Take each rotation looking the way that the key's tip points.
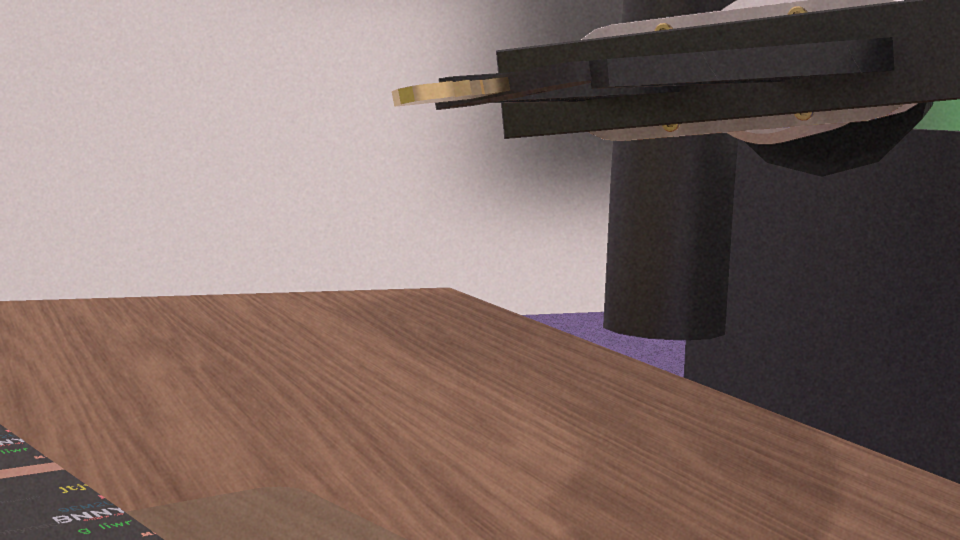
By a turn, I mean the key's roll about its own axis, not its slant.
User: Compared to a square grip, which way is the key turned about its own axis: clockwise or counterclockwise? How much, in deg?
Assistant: Clockwise, 5 degrees
